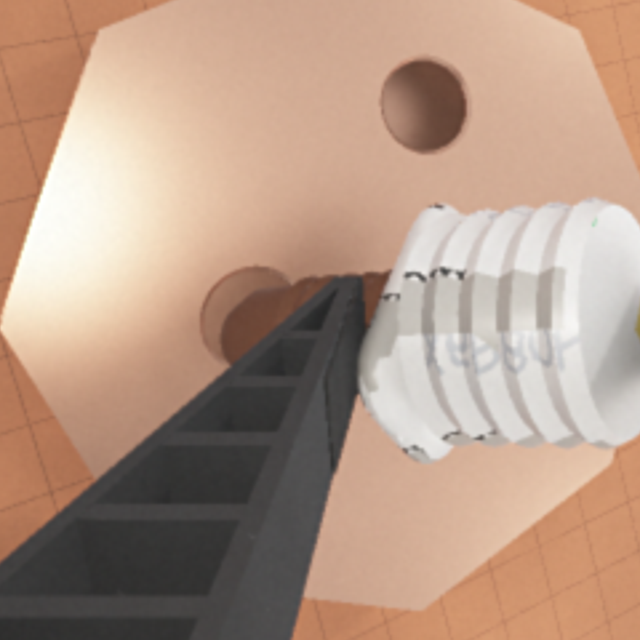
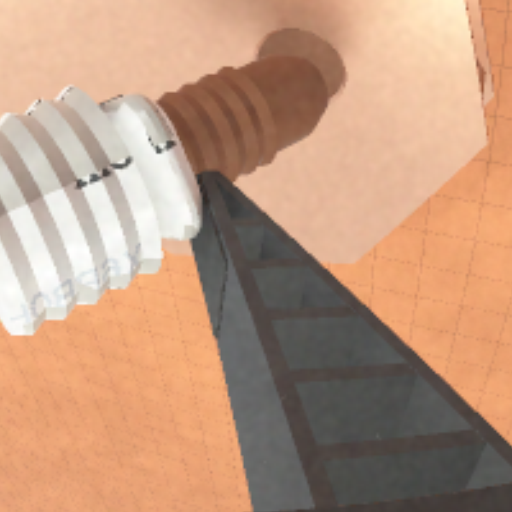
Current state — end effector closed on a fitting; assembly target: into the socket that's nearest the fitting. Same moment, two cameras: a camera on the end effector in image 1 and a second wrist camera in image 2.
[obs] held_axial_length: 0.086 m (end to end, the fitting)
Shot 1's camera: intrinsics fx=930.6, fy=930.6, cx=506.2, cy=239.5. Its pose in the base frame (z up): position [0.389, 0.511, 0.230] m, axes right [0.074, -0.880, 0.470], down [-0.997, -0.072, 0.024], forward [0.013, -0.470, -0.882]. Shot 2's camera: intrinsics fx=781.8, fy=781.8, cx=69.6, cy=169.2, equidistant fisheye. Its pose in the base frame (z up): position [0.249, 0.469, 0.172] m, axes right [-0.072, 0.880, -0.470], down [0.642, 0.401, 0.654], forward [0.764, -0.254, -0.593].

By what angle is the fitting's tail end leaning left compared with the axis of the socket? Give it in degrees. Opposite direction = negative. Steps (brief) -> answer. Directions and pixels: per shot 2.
Tip at (308, 85)
50 mm back along its center line: (124, 173)
If it were straight, that would be at (238, 238)
The difference has a component of 135.7 px left
At about 4.98 px/mm, that's 135.7 / 4.98 = 27.2 mm
Its tail end leans asin(27.2 / 50) = 33° that way, so its tip points right
Final answer: 33

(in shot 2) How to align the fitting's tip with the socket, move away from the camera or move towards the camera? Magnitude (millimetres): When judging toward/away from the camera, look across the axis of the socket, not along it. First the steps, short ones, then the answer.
Shot 2: tip at (308, 85), socket at (298, 70)
Shot 1: tip at (245, 338), socket at (255, 319)
Let g be the gap along the axis, d the offset away from shot 2's camera, and s the offset to the right in shot 2
s ≈ 3.7 mm
In shot 2 it looks 2.3 mm out along the axis: 0.63 g + 0.78 d - 0.01 s = 2.3
In shot 1 it looks 4.4 mm across the axis (down is positive): -0.95 d + 0.32 s = 4.4
Solving: g = 7.9 mm, d = -3.4 mm
Final answer: 3.4 mm away

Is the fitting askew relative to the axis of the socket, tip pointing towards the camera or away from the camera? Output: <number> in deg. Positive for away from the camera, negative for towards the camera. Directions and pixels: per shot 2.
-12

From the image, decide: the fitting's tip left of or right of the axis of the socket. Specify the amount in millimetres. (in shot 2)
3.7 mm right

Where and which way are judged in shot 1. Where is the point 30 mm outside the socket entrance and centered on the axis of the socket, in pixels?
(291, 335)

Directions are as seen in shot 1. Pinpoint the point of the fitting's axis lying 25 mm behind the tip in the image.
(338, 334)

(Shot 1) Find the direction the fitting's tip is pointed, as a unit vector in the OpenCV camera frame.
[-0.88, 0.08, 0.46]

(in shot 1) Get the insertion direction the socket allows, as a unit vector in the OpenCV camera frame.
[-0.47, -0.02, 0.88]

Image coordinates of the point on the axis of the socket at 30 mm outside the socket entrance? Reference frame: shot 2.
(262, 148)

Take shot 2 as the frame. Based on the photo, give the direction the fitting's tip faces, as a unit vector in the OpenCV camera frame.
[0.88, -0.41, 0.24]

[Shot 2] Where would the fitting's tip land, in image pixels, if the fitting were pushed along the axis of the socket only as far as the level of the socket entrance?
(317, 66)

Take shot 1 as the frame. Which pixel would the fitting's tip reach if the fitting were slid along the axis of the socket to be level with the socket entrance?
(237, 334)
